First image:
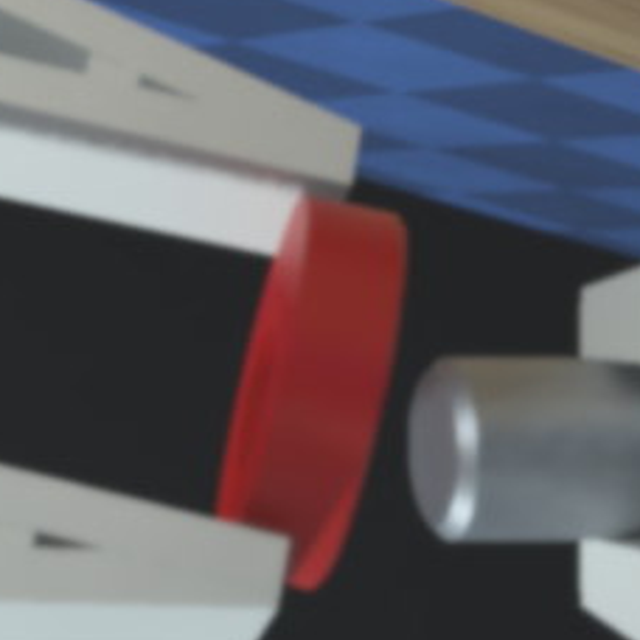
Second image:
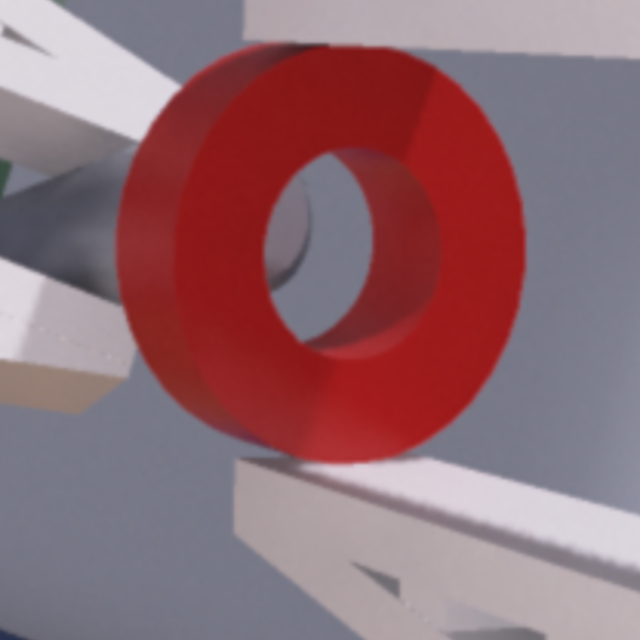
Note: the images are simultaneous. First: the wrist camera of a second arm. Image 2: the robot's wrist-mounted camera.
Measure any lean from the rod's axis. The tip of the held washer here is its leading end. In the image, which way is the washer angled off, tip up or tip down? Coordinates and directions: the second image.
Tip up

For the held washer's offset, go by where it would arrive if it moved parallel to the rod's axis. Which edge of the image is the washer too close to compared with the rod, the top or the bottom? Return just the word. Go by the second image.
bottom

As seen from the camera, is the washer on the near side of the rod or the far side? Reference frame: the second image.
near

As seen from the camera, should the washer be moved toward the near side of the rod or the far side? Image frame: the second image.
far
